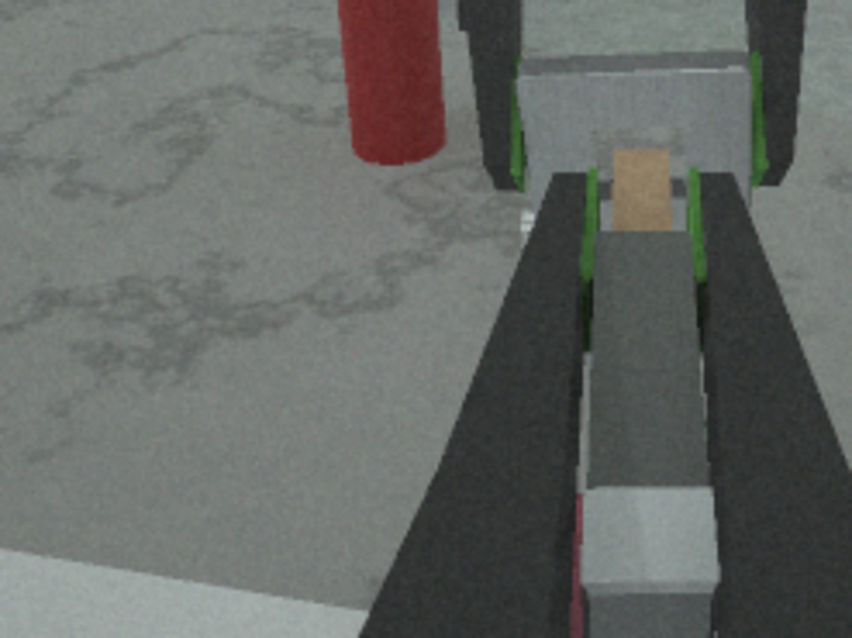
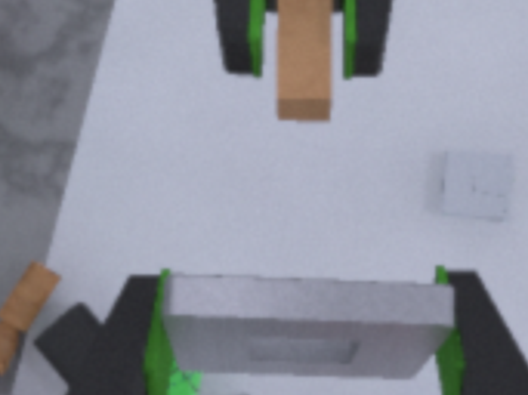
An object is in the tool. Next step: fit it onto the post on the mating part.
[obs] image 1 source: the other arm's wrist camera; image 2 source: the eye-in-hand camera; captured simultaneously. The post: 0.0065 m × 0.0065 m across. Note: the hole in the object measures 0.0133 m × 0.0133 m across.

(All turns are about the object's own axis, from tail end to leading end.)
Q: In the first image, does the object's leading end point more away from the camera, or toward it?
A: toward

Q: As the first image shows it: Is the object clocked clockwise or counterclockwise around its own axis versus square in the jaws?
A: counterclockwise

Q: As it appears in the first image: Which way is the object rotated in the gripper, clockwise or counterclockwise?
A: counterclockwise
